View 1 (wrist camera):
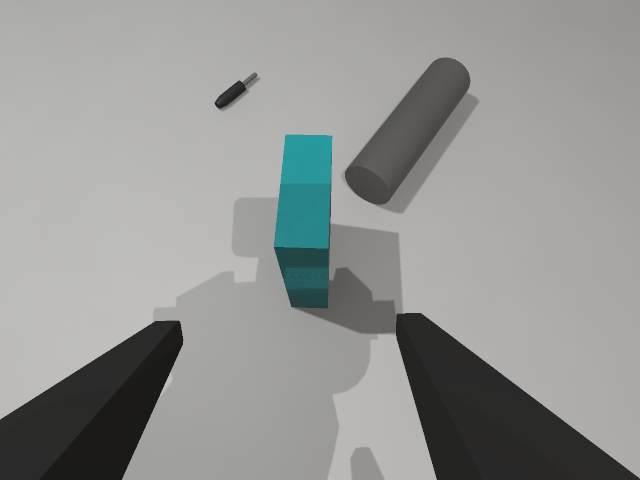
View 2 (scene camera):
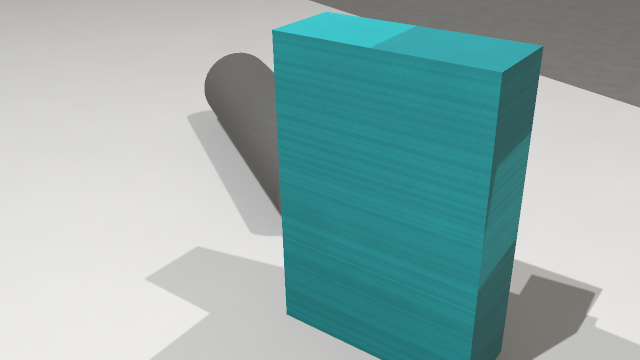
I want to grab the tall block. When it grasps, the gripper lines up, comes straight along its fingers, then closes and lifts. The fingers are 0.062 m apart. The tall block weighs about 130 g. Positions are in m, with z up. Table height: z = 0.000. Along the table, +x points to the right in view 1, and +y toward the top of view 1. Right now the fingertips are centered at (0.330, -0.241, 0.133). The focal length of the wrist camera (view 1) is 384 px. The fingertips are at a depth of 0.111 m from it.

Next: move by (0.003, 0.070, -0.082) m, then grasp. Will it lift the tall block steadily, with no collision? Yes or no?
Yes

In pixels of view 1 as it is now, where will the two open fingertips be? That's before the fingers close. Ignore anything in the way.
(255, 237) and (366, 234)

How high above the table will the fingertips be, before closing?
0.051 m

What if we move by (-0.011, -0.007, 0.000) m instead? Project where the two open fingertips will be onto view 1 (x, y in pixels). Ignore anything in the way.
(140, 357) and (360, 350)

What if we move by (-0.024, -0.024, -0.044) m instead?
(148, 423) and (317, 418)

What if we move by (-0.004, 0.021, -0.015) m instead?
(193, 279) and (371, 273)

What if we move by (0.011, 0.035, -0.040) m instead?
(252, 268) and (399, 263)

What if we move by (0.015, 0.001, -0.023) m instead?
(249, 342) and (430, 336)

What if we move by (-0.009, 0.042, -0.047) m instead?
(213, 259) and (351, 255)

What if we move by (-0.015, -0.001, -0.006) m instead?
(136, 338) and (342, 332)
